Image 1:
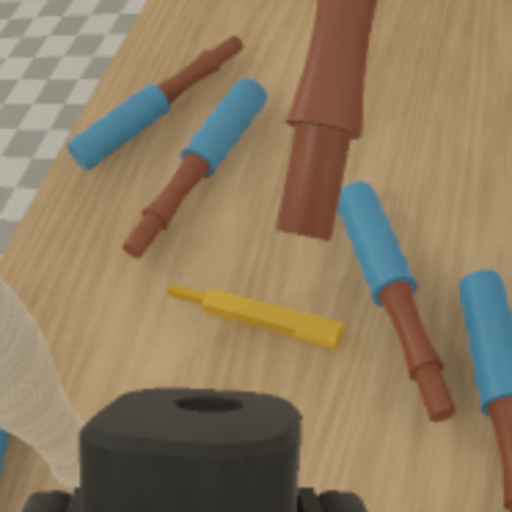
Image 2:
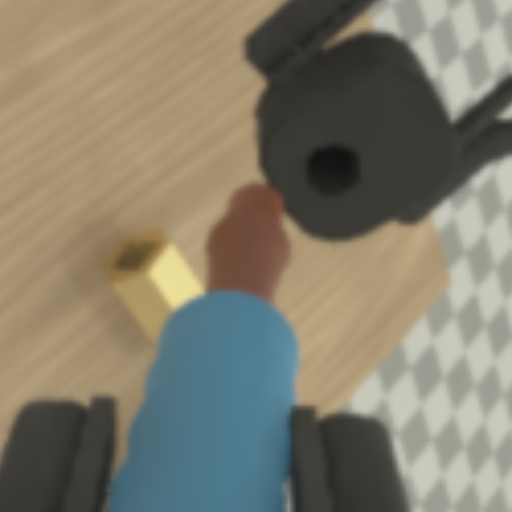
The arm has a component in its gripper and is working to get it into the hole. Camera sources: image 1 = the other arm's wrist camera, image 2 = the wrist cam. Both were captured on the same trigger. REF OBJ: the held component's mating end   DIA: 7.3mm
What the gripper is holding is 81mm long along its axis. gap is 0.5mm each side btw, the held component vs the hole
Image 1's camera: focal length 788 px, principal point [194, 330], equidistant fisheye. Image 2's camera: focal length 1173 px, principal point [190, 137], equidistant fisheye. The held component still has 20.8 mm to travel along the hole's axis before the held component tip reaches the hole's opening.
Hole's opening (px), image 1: [209, 403]
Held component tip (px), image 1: [303, 235]
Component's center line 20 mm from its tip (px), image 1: [331, 85]
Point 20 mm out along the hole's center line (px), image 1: [213, 240]
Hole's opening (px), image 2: [332, 170]
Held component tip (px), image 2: [255, 208]
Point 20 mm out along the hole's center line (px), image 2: [346, 237]
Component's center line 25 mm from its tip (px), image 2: [240, 287]
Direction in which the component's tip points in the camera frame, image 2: [0.12, -0.29, 0.95]
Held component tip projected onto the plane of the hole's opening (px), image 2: [250, 141]
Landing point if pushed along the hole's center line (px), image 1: [297, 394]
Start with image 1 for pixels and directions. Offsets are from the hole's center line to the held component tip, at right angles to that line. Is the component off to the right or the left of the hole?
It's off to the right.
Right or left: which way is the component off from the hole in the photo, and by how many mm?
Right, 11 mm
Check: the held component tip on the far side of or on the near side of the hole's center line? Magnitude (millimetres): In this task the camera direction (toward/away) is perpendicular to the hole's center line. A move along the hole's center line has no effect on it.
Far side, 7 mm
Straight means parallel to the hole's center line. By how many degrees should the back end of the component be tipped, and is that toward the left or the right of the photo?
9.7°, toward the left.
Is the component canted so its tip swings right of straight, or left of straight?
Left
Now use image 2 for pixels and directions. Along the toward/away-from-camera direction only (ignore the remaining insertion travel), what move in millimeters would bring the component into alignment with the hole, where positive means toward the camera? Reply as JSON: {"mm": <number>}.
{"mm": -7}
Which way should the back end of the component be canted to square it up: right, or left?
It should be canted right.
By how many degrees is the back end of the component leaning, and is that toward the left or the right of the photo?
4.5°, toward the left.
